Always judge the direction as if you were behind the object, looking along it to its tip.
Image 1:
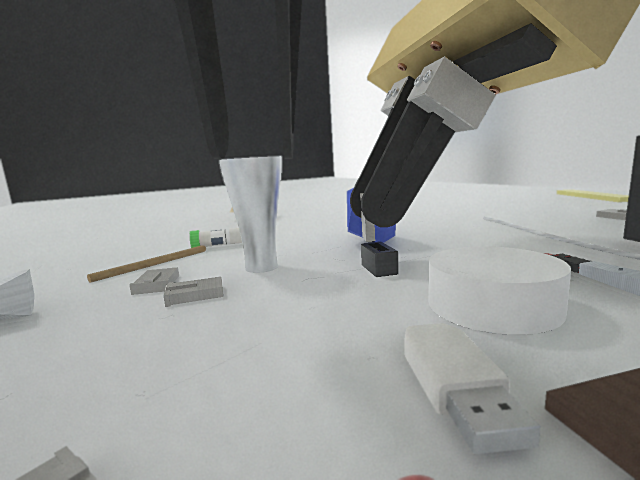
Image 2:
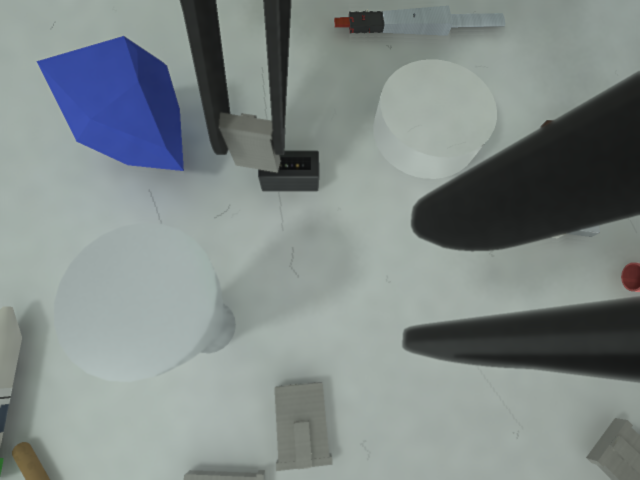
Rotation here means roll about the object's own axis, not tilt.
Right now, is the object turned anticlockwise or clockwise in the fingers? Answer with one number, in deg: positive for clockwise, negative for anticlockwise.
12
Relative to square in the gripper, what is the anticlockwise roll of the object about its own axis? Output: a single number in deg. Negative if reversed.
-12
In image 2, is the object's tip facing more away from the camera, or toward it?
Away
